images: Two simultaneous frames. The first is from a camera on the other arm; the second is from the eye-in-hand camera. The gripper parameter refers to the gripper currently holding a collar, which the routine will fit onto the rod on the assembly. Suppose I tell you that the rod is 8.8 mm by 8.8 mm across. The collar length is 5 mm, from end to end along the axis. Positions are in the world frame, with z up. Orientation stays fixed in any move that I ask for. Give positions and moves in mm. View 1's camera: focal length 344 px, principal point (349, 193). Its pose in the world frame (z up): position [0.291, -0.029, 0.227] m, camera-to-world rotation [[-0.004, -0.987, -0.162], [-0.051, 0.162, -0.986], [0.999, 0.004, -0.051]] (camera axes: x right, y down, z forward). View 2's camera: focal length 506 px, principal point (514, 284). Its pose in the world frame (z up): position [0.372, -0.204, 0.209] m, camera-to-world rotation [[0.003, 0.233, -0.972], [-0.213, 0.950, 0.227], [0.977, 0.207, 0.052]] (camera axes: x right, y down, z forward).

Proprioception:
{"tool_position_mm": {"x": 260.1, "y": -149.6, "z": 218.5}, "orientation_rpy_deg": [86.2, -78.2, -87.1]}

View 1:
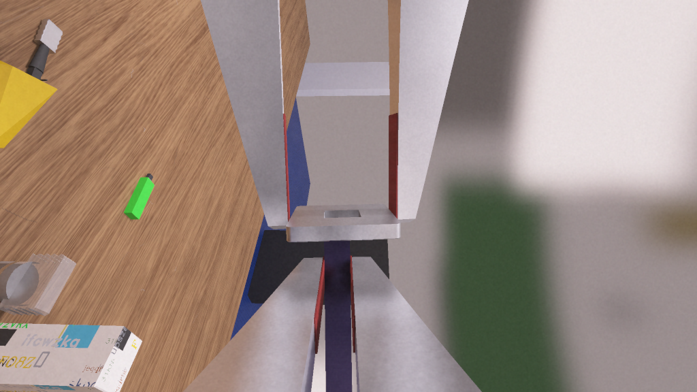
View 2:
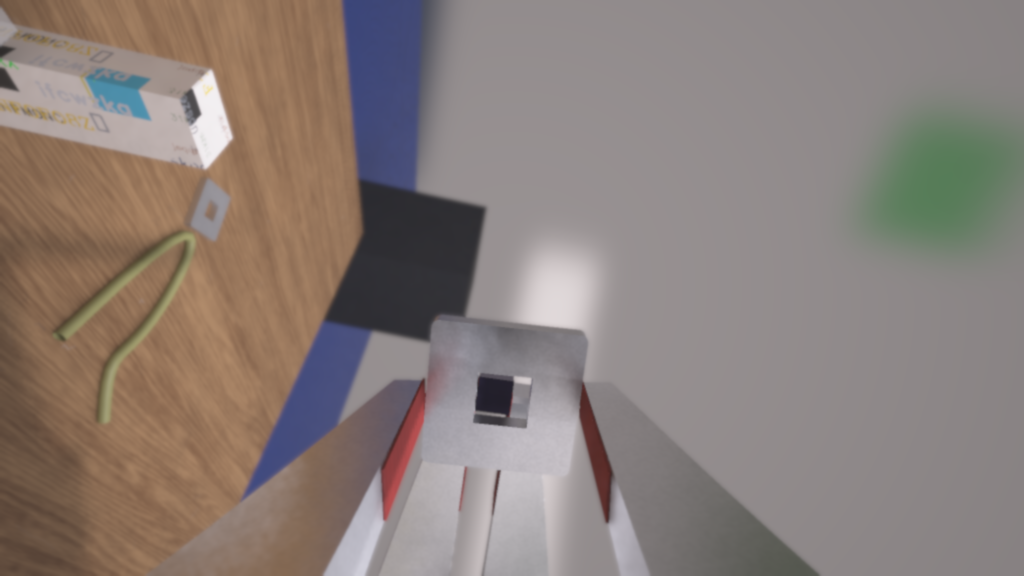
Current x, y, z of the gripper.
{"x": 260.1, "y": -149.6, "z": 218.5}
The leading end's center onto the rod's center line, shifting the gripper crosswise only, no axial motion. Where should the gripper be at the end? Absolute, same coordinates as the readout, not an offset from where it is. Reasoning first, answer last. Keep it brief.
Now at {"x": 260.1, "y": -149.6, "z": 218.5}
Move by {"x": 0.5, "y": 2.3, "z": -1.7}
x: 260.1 + 0.5 = 260.6
y: -149.6 + 2.3 = -147.3
z: 218.5 - 1.7 = 216.8
So: {"x": 260.6, "y": -147.3, "z": 216.8}
